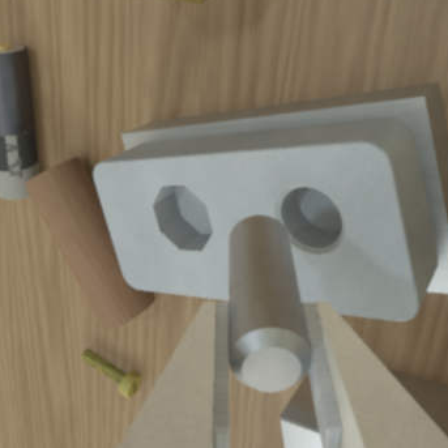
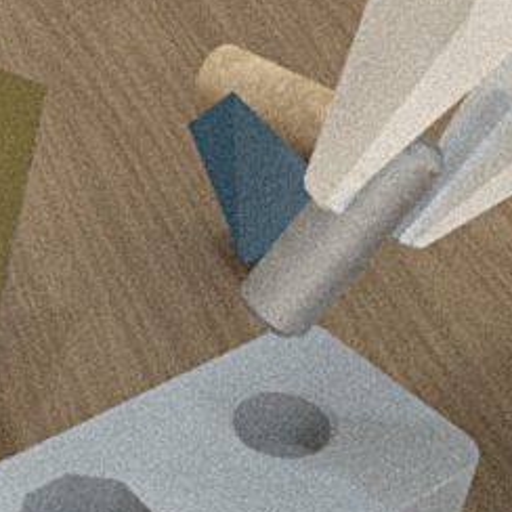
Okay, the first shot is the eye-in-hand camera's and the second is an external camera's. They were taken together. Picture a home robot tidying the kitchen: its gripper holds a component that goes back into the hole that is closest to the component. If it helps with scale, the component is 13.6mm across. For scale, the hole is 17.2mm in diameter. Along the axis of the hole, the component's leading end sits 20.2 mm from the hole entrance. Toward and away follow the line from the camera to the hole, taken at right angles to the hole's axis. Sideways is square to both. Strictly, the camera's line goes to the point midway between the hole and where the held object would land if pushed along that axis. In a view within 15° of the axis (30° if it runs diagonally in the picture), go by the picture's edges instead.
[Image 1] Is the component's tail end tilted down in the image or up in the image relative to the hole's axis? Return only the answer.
down
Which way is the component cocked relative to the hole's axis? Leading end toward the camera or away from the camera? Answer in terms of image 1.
away
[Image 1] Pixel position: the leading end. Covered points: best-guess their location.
(258, 236)
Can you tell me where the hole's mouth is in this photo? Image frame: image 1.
(308, 219)
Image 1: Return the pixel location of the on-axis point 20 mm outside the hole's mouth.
(272, 257)
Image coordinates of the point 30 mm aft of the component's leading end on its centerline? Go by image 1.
(268, 334)
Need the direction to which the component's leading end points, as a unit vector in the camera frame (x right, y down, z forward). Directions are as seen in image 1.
[0.00, -0.36, 0.93]
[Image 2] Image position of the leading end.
(266, 317)
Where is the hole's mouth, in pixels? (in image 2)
(281, 419)
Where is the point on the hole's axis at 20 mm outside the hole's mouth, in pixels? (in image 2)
(297, 331)
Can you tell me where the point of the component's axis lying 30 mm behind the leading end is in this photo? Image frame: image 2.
(385, 174)
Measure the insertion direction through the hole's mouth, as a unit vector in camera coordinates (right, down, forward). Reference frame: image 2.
[0.01, 0.72, 0.70]
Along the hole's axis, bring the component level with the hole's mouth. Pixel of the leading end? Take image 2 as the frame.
(252, 407)
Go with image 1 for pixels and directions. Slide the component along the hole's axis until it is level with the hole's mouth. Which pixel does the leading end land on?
(297, 200)
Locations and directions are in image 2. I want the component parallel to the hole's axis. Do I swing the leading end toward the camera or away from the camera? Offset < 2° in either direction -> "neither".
away
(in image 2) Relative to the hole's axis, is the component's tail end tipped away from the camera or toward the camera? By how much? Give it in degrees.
away, 16°
